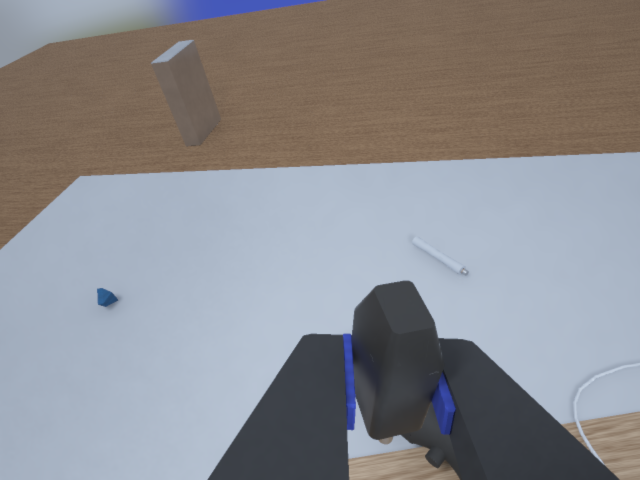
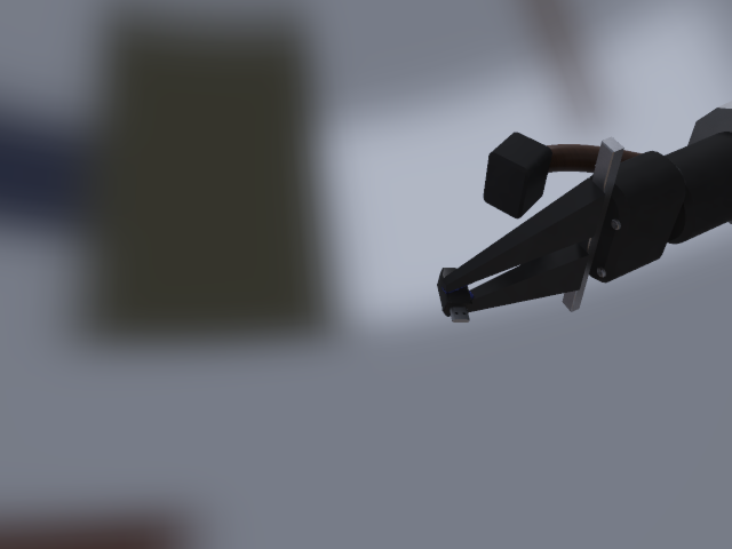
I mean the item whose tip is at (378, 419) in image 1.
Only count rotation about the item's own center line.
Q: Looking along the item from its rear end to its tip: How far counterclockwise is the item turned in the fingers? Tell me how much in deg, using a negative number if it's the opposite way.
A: 16
